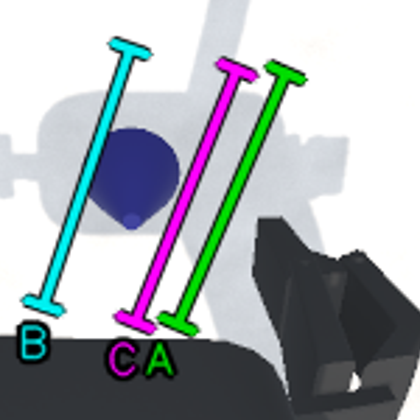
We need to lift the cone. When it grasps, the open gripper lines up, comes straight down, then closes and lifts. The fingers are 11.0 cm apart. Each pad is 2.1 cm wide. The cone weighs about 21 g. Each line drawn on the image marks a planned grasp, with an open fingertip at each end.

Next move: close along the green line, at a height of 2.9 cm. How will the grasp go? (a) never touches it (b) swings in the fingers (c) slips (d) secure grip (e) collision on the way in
a
